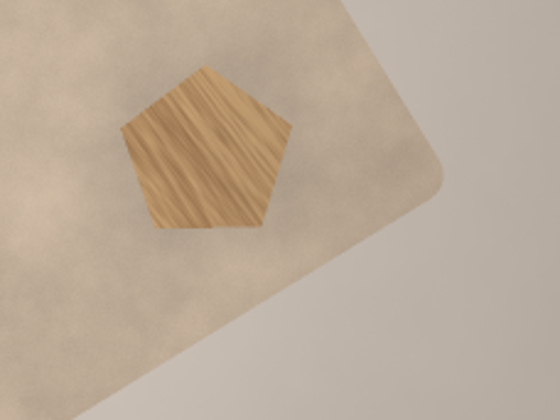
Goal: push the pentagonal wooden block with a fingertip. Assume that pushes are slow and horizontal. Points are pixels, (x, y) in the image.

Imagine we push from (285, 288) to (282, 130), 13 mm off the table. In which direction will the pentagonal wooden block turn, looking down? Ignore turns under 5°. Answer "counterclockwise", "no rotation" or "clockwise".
counterclockwise
